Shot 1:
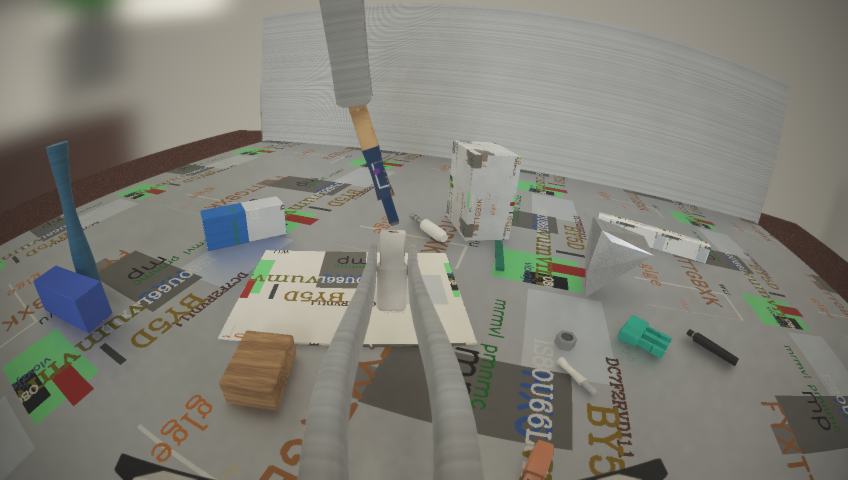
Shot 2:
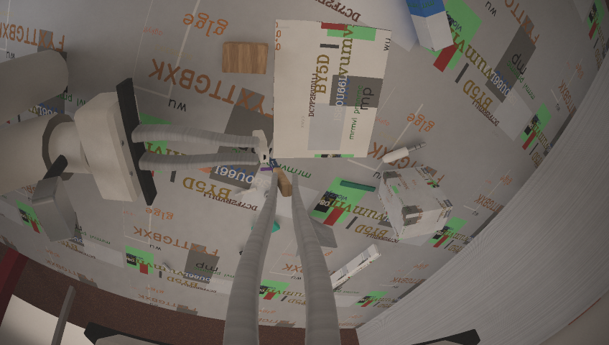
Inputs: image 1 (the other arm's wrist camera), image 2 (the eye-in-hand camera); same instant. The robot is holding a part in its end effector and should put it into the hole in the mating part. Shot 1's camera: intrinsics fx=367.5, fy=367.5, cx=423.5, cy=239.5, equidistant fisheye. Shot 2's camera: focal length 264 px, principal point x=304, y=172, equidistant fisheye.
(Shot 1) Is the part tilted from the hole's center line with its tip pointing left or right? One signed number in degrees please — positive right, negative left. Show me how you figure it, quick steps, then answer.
Tip at x=395, y=224
50 mm back along its center line: x=363, y=125
If it were straight, that would be at x=399, y=120
The difference has a component of 35.1 px left
At about 2.15 px/mm, that's 35.1 / 2.15 = 16.3 mm
Its rear end leans asin(16.3 / 50) = 19° that way, so its tip points right
Final answer: 19
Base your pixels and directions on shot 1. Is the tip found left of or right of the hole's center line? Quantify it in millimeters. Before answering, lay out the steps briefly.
Tip at x=395, y=224, hole at x=393, y=231
Gap along the axis ≈ 2.5 mm
Pushed straight in, it lands at x=395, y=229
Its miss has a component of 1.9 px right
Scale that way ≈ 2.07 px/mm
Offset = 1.9 / 2.07 = 0.9 mm
Final answer: right, 0.9 mm
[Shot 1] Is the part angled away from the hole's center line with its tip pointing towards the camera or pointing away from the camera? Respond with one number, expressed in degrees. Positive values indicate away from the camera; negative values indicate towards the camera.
5
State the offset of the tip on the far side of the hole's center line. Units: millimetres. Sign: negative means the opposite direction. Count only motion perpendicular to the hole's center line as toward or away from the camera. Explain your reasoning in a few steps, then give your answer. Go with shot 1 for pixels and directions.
Shot 1: tip at x=395, y=224, hole at x=393, y=231
Shot 2: tip at x=270, y=159, hole at x=264, y=157
Let g be the gap along the axis, d the offset away from shot 1's camera, and s the offset to the right in shot 1
s ≈ 0.9 mm
In shot 1 it looks 3.4 mm out along the axis: 0.97 g + 0.22 d = 3.4
In shot 2 it looks 3.8 mm across the axis (right is positive): 0.95 d - 0.3 s = 3.8
Solving: g = 2.5 mm, d = 4.3 mm
Final answer: 4.3
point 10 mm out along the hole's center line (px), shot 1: x=393, y=211
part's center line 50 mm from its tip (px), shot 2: x=279, y=177
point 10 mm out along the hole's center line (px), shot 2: x=267, y=163
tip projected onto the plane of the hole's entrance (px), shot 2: x=269, y=157
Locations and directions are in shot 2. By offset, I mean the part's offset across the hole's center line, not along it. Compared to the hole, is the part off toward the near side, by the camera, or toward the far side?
Toward the far side, 2.2 mm.
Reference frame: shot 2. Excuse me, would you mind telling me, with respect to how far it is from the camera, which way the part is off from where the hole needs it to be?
Too far from the camera
